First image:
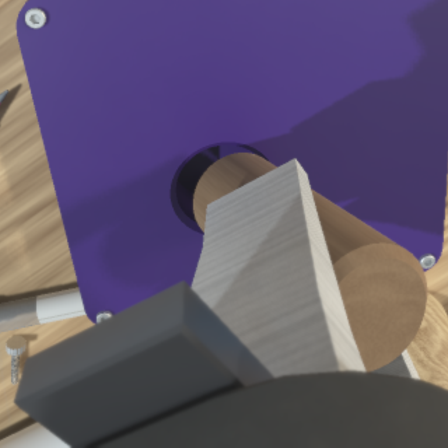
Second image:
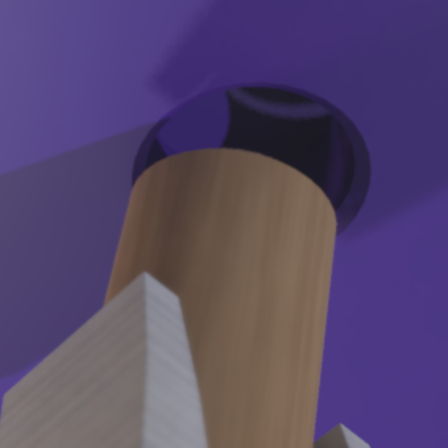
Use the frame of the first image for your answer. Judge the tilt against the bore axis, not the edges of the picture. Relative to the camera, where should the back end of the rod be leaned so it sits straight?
Away from the camera

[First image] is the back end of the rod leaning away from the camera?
no

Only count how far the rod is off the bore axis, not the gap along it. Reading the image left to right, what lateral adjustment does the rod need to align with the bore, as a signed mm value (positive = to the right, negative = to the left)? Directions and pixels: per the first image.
-2.5 mm

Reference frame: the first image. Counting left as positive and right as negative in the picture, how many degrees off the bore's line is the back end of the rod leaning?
-14.8°

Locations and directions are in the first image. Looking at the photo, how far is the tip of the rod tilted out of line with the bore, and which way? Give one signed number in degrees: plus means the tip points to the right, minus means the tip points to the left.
-14.8°
